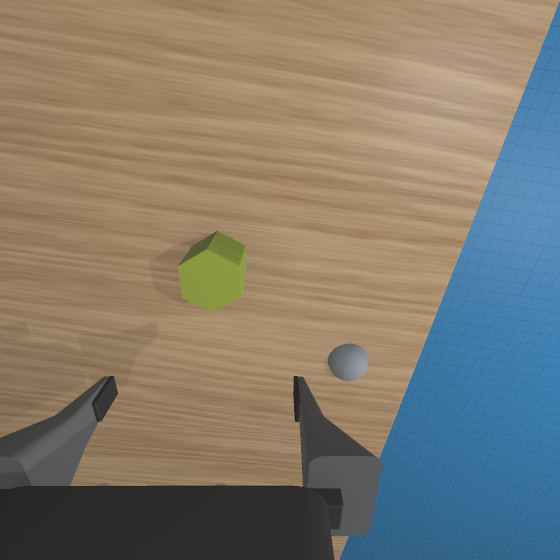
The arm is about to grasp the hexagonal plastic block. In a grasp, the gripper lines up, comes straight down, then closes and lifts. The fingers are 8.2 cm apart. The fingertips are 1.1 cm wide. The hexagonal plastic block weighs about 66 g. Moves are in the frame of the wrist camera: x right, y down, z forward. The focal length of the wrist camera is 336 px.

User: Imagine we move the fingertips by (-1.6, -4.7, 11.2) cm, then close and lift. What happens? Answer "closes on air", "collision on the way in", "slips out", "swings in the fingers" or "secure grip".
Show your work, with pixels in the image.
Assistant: Open fingertips: (164, 281) and (267, 281)
Their height above the table: 2.1 cm
Way in: clear.
The fingers overlap it by 2.3 cm from their tips.
Width at the pads: 4.3 cm
Once gripped, the pads press on it head-on.
Weight: about 66 g
Center of mass: (215, 270), 1.1 cm horizontally from the middle of where it's gripped
The pads can hold that.
Answer: secure grip
